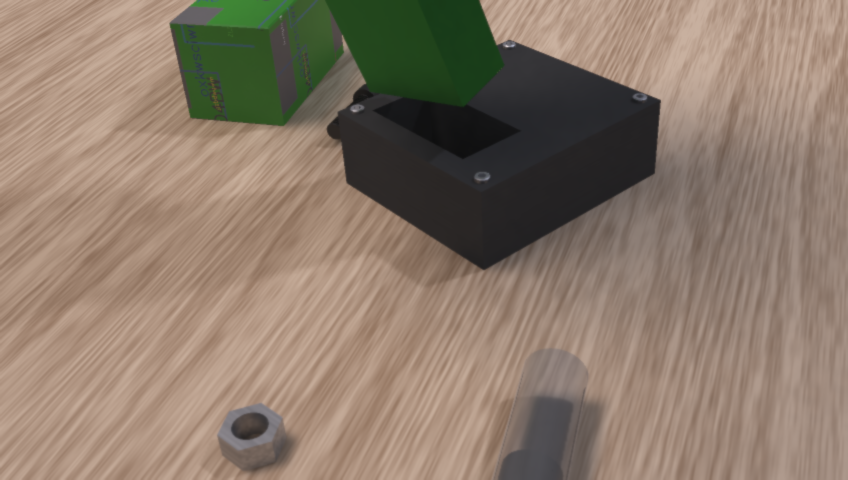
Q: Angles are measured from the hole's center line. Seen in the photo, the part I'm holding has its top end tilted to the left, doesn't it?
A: Yes
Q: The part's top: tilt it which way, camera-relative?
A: Away from the camera.
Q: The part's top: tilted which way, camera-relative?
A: Toward the camera.
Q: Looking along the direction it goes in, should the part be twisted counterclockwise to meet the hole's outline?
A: No.
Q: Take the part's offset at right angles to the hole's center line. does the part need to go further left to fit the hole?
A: no
